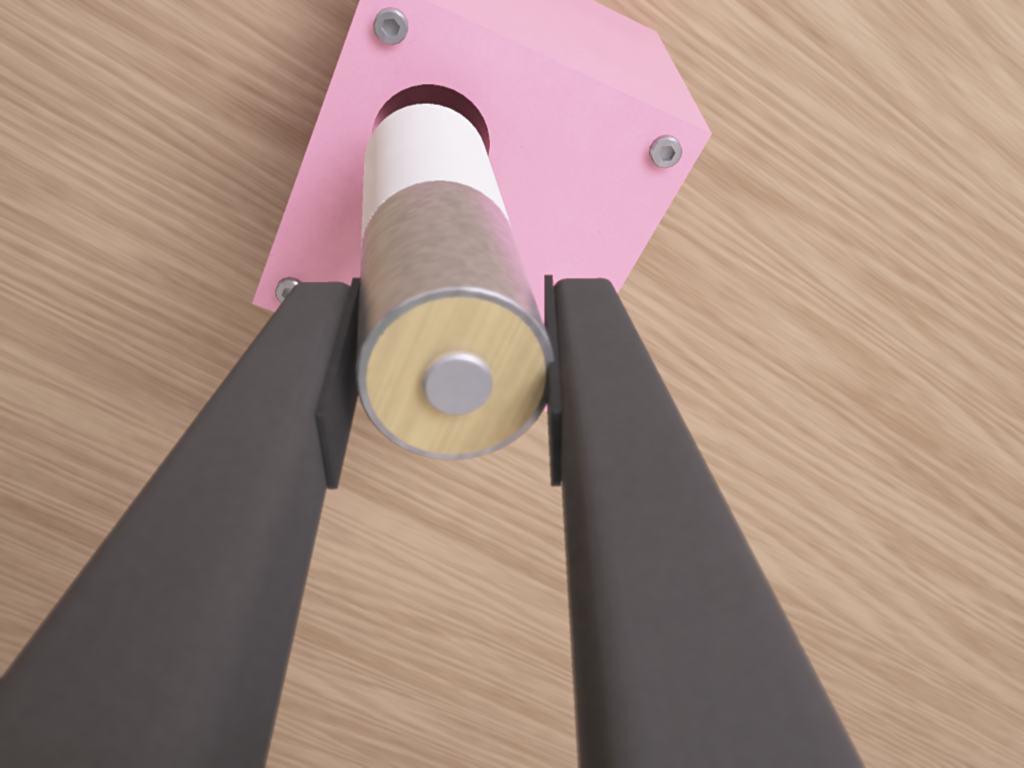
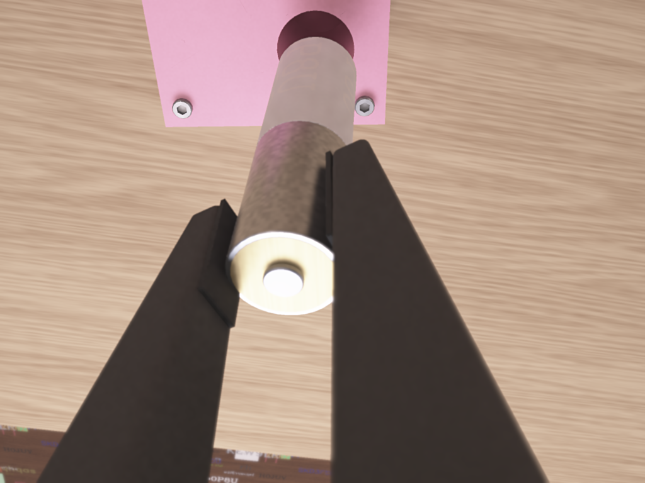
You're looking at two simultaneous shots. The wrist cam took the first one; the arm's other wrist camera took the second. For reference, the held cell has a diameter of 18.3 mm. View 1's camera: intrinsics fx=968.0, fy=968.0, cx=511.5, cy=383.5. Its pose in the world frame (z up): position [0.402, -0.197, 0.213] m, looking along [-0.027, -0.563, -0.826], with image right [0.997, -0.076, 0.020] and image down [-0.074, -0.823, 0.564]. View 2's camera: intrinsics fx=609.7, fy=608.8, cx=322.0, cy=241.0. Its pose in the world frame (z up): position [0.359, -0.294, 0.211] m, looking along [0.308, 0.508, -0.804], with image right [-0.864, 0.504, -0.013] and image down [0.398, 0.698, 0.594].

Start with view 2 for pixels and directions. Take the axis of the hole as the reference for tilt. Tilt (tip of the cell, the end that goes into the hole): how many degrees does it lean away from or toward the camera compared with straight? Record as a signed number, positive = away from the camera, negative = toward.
-6.5°
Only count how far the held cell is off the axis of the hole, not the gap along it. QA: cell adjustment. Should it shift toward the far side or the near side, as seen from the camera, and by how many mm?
Near side, 1 mm
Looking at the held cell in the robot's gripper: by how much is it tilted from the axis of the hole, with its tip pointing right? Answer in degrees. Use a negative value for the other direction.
+2.9
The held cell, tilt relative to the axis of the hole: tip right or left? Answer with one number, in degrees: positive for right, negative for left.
+2.9
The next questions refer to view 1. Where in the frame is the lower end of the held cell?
[426, 165]
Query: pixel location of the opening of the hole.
[430, 143]
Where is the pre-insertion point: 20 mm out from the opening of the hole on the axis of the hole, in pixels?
[423, 192]
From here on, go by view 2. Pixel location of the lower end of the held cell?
[317, 74]
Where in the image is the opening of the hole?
[315, 50]
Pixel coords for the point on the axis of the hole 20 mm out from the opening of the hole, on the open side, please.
[313, 81]
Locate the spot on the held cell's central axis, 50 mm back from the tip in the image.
[294, 214]
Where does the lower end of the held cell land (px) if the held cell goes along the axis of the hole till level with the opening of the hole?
[318, 55]
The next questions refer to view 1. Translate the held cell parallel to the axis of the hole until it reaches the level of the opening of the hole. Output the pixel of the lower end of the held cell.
[430, 135]
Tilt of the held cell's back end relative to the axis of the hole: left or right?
Right
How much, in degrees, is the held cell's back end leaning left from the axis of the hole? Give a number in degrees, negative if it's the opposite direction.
-4.9
